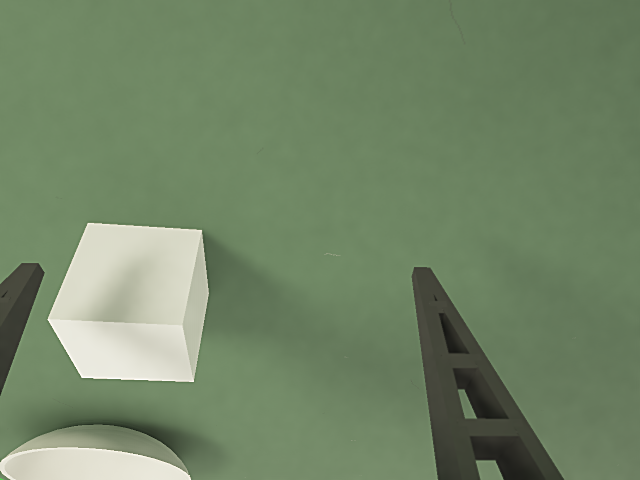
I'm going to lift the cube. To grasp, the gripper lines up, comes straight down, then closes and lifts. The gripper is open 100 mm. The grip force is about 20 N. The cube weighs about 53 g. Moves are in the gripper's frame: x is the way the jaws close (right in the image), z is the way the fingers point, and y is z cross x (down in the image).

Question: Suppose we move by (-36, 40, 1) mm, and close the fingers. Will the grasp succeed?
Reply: Yes
